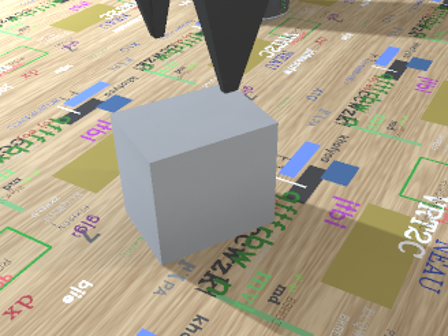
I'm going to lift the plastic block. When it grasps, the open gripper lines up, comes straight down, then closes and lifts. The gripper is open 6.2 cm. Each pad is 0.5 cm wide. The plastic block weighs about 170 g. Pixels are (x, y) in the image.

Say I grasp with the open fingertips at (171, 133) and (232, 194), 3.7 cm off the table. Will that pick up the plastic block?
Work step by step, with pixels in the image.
Way in: clear.
The fingers overlap it by 2.3 cm from their tips.
Width at the pads: 4.7 cm
Once gripped, the pads press on it head-on.
Weight: about 170 g
Center of mass: (196, 170), 0.2 cm horizontally from the middle of where it's gripped
The pads can hold that.
Answer: Yes.
